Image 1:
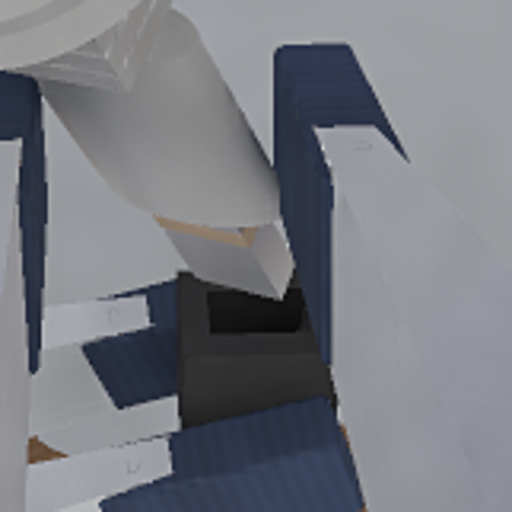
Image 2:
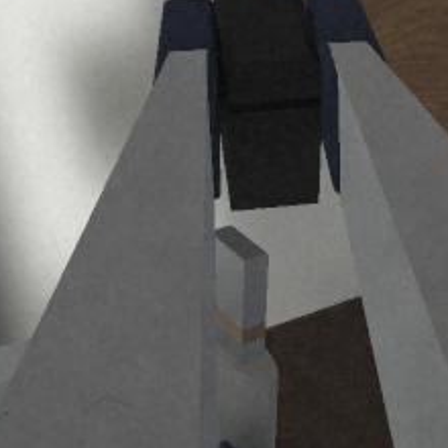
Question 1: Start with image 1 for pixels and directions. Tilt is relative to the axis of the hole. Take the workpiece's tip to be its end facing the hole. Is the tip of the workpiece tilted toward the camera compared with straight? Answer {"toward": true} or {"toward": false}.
{"toward": false}

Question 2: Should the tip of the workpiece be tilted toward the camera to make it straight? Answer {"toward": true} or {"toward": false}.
{"toward": true}

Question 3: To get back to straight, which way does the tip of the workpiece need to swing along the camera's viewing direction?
Toward the camera

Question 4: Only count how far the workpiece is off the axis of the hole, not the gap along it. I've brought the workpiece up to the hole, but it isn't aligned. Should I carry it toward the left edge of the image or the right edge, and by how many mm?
The right edge, 1.6 mm

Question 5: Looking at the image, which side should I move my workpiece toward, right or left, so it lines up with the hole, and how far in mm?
Right, 1.6 mm

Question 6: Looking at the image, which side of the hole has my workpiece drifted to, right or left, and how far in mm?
Left, 1.6 mm

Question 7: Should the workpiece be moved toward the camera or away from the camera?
away from the camera

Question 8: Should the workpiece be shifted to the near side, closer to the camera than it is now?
No

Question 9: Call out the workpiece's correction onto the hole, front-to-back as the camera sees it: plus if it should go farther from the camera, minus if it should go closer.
+5.4 mm

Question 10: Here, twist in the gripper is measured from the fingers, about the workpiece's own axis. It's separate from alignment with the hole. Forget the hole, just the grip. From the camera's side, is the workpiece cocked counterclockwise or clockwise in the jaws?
clockwise

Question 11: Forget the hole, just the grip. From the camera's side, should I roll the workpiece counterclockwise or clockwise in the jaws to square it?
counterclockwise

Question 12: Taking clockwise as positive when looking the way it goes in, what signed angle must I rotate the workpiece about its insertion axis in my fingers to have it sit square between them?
-27.4°

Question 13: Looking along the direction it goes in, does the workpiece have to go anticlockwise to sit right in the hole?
Yes

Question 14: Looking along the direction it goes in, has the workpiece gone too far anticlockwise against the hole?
No

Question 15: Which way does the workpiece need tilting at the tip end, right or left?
Left

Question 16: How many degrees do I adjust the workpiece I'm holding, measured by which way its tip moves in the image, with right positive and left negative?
-18.7°
